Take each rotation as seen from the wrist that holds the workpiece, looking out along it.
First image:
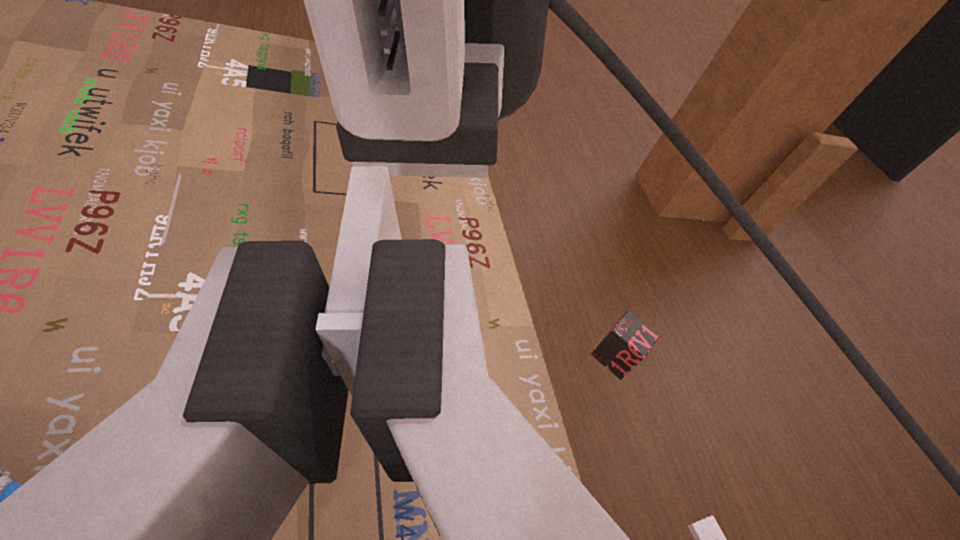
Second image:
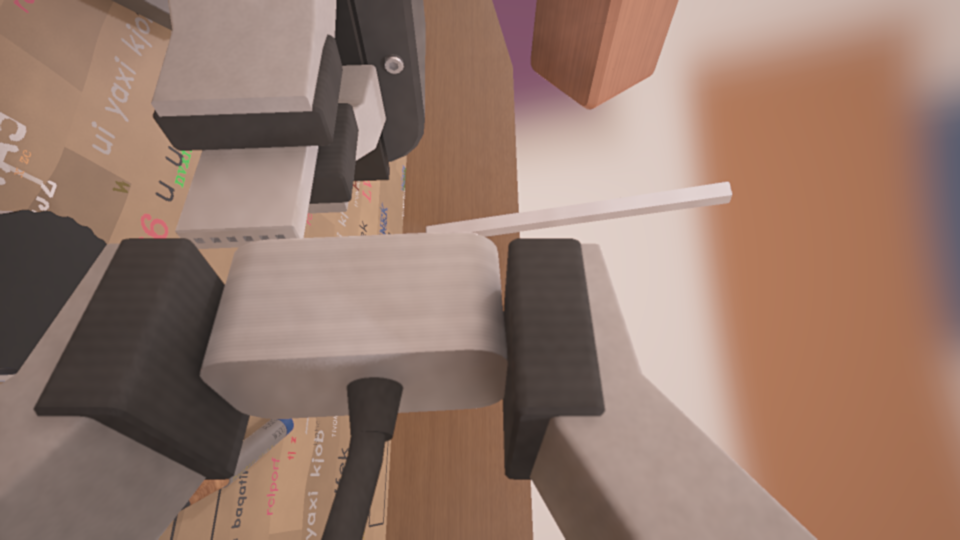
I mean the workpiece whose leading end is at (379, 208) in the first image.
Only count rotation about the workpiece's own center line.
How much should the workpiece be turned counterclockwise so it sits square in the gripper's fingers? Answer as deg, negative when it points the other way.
0
